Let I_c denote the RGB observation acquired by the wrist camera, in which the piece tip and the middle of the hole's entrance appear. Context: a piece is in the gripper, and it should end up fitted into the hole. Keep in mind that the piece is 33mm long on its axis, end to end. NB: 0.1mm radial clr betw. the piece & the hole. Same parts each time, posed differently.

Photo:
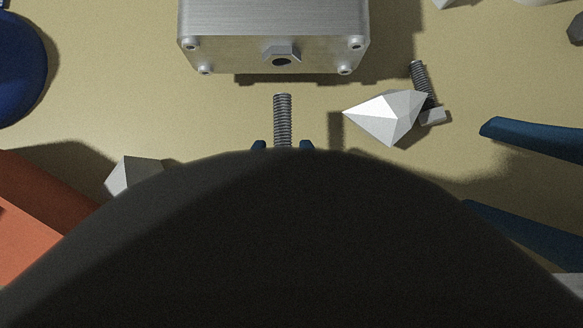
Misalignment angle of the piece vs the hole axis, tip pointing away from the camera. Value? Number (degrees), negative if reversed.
0
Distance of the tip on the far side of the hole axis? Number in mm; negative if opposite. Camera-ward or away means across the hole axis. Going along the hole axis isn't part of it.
0.0
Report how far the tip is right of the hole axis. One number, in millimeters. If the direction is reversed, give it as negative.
0.0
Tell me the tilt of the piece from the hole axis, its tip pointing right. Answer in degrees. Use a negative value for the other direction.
0
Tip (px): [282, 95]
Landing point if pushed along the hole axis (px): [281, 62]

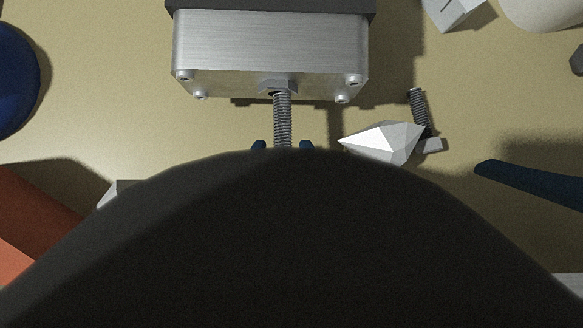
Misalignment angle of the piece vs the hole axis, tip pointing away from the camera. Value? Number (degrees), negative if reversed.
2
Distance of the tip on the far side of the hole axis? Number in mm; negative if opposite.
0.4
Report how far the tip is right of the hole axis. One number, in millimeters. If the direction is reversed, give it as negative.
1.8
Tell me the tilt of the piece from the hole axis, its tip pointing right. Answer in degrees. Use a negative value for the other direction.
-2
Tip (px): [282, 95]
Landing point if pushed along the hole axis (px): [282, 94]

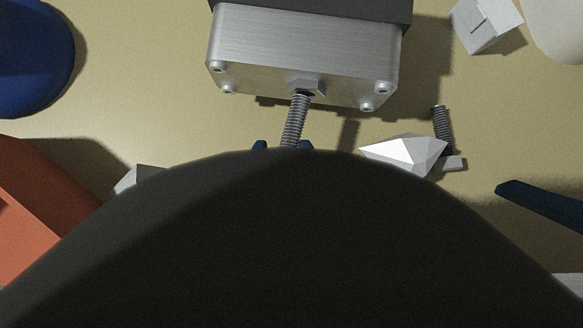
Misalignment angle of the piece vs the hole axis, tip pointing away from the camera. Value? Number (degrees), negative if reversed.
0
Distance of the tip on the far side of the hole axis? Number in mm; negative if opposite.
-0.9
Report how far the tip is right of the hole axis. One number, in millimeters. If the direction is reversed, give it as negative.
-1.3
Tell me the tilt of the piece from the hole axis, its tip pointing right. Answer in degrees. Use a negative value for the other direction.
8
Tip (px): [302, 97]
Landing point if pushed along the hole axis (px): [302, 93]
